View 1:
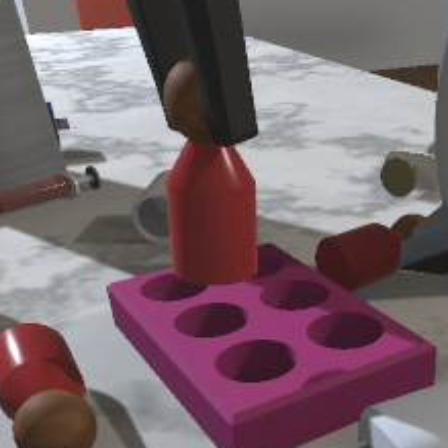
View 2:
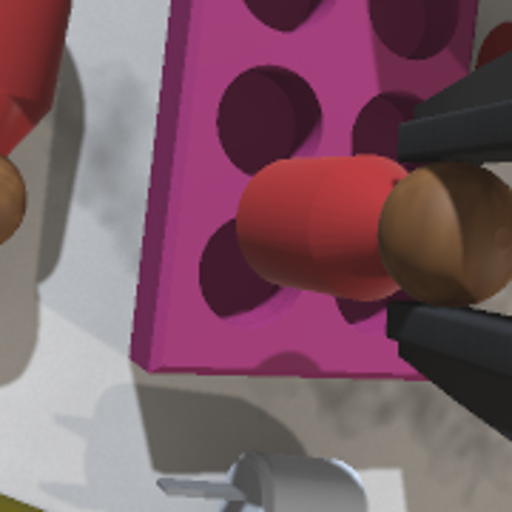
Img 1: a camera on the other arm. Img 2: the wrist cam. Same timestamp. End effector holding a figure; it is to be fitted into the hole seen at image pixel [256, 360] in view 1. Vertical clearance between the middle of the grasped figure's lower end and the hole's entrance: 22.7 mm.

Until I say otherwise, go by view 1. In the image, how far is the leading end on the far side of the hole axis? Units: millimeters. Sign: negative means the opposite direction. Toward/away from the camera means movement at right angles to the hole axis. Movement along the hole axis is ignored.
+8.0
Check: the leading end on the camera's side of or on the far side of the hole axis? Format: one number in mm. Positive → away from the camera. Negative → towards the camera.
+8.0
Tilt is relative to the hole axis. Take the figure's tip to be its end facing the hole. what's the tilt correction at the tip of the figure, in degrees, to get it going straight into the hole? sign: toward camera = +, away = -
-4°
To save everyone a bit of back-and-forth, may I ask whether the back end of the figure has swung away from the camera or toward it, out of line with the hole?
Away
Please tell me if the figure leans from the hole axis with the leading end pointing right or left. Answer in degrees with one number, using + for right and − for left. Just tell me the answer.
-4
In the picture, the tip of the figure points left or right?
left
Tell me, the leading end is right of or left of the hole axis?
Left
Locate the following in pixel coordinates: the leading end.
[215, 271]
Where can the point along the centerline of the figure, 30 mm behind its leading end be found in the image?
[209, 148]
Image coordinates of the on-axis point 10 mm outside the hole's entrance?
[252, 326]
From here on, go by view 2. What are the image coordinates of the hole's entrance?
[253, 271]
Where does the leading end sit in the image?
[291, 222]
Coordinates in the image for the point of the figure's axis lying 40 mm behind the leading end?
[449, 234]
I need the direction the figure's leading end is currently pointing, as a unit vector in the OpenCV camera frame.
[-0.54, -0.04, 0.84]
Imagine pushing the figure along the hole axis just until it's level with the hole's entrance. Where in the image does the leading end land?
[241, 214]
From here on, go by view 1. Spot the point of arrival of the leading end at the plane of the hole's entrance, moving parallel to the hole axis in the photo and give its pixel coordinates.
[226, 348]
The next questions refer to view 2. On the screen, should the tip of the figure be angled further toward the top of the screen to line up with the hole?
Yes
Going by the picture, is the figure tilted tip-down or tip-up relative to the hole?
tip-down
